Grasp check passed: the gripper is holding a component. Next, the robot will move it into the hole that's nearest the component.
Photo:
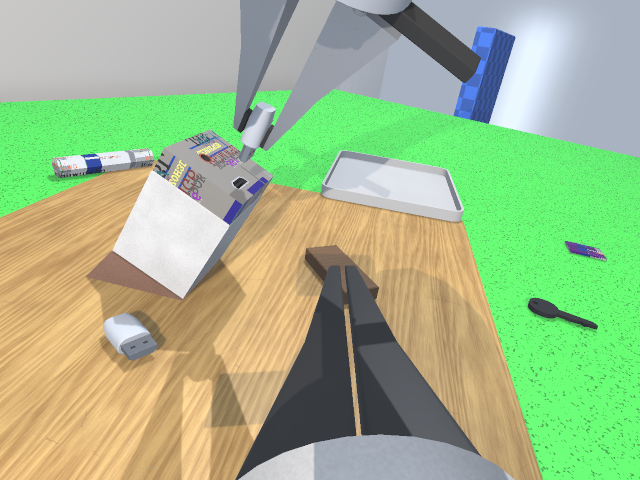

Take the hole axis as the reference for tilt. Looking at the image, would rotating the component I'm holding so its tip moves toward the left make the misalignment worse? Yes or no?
No
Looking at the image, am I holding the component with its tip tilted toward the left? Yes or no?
No
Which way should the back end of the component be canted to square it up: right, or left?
It should be canted right.
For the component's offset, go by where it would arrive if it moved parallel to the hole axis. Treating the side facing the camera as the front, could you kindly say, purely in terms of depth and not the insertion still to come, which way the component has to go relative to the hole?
Toward the back
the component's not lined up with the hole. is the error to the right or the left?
to the left
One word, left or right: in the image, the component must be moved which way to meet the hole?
right
